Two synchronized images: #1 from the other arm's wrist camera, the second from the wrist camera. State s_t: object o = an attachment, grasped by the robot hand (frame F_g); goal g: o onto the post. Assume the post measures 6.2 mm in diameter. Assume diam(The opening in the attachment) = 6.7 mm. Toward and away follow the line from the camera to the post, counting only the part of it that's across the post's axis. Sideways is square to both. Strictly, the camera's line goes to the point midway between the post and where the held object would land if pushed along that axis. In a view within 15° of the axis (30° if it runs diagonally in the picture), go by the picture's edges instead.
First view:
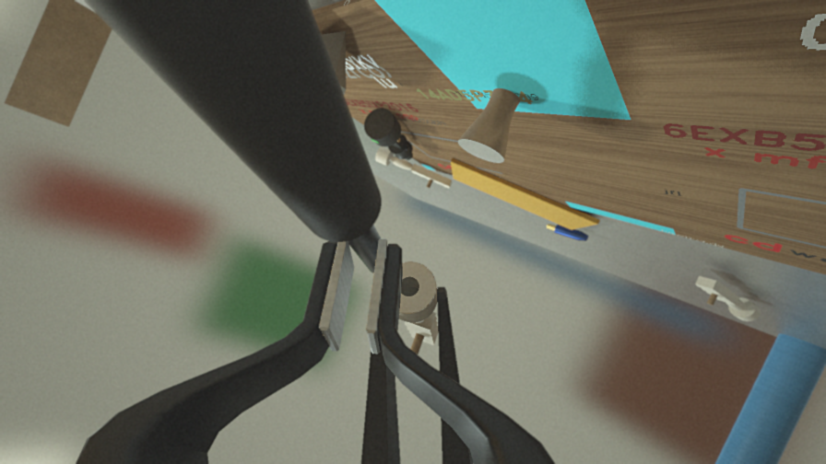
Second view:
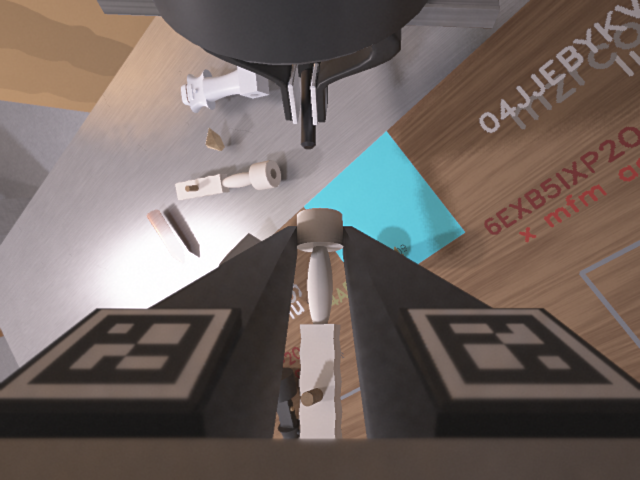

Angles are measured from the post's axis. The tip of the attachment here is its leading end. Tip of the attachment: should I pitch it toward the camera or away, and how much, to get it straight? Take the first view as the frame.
Toward, 4.9°
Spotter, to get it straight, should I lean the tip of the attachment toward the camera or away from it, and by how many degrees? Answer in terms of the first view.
Toward the camera, 4.9°
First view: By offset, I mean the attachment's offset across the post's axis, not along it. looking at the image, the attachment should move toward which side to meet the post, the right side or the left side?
the left side
